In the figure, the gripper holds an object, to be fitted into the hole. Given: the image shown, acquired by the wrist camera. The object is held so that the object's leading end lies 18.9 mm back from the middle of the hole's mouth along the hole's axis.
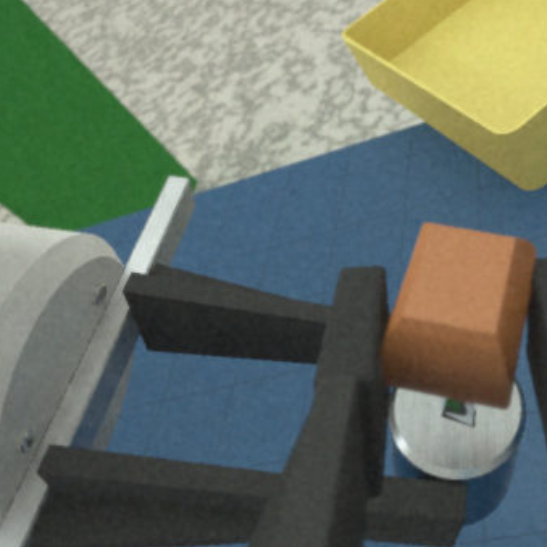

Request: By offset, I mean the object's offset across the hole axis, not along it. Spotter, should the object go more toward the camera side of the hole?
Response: No
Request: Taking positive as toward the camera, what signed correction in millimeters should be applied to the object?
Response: -8.2 mm
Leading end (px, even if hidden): [461, 396]
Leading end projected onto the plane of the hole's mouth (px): [458, 434]
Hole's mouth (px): [459, 398]
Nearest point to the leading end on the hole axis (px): [463, 358]
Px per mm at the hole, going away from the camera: 4.2
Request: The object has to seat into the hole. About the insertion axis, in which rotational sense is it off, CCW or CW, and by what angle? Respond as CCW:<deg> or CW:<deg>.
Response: CW:8.9
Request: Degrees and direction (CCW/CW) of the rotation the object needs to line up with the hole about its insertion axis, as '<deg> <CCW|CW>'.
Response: 8.9 CCW
